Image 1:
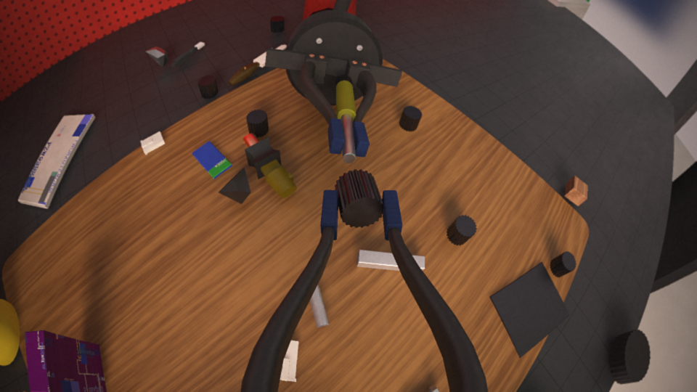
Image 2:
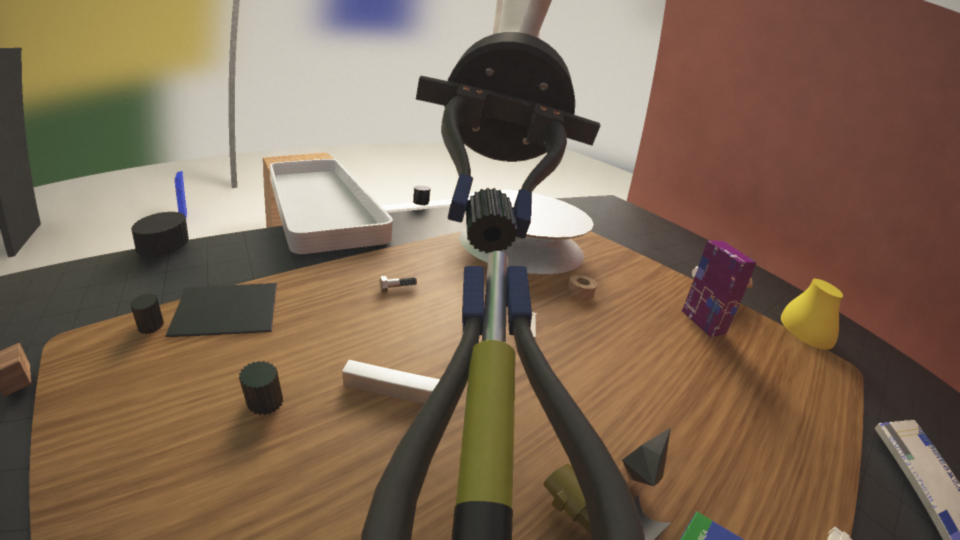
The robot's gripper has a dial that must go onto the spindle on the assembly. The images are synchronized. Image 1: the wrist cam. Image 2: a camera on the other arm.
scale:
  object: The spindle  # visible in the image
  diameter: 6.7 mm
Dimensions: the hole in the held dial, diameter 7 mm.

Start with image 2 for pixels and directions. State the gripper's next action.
Swing the dial's back end 7.0° right and 2.2° away from the camera, pivoting on its leading end. Shift the dial 3 mm right and 2 mm toward the camera. Then slide it straight on.
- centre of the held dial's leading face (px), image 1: (355, 185)
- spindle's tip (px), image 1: (349, 158)
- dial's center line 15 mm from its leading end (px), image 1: (361, 208)
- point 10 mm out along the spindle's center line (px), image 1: (350, 171)
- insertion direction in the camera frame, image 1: [-0.04, -0.70, 0.71]
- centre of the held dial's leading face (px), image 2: (492, 234)
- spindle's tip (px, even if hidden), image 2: (498, 257)
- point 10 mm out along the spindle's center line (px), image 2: (498, 240)
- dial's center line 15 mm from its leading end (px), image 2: (489, 211)
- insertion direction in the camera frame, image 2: [-0.06, 0.65, -0.75]
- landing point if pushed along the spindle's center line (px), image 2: (490, 262)
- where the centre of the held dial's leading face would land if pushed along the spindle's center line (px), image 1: (353, 163)
